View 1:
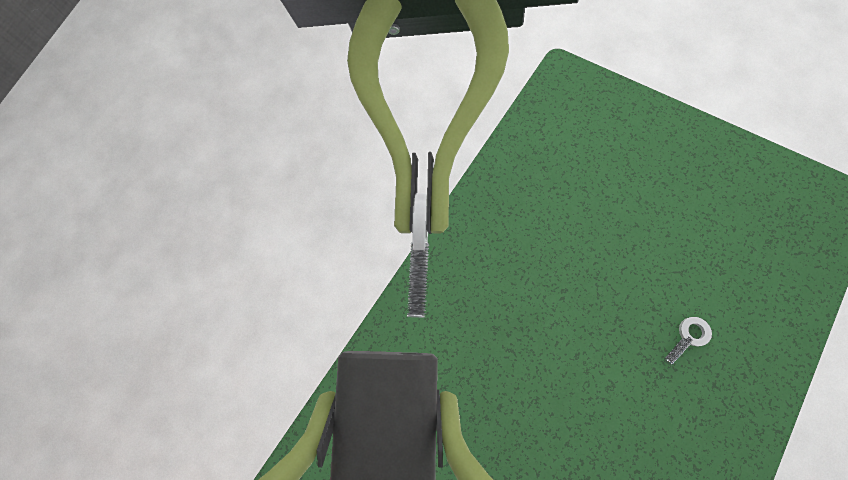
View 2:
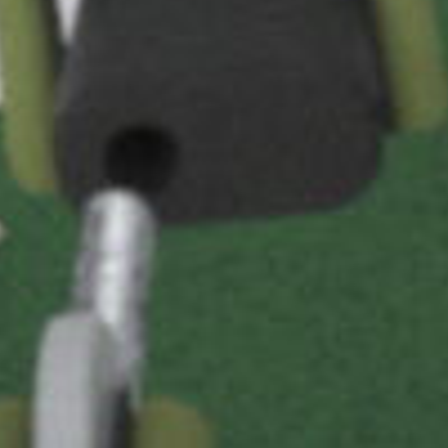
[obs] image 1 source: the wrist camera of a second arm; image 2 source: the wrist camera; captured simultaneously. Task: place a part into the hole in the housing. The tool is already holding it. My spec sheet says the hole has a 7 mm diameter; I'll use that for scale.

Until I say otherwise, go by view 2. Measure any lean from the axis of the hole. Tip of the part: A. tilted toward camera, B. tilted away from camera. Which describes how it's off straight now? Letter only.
A
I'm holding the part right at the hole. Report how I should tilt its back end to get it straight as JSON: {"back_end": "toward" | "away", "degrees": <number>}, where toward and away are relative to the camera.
{"back_end": "toward", "degrees": 3}
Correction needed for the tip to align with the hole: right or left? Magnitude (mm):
1 mm right
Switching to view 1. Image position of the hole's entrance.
(410, 353)
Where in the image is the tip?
(416, 317)
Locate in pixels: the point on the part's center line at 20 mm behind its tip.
(419, 252)
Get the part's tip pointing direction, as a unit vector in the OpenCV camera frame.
[-0.05, 0.97, -0.25]
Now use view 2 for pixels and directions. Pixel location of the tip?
(119, 222)
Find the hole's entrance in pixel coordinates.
(142, 161)
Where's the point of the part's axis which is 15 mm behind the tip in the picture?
(105, 335)
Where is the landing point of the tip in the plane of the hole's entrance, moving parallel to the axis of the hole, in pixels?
(126, 158)
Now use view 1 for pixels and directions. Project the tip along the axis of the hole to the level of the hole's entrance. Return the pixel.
(415, 354)
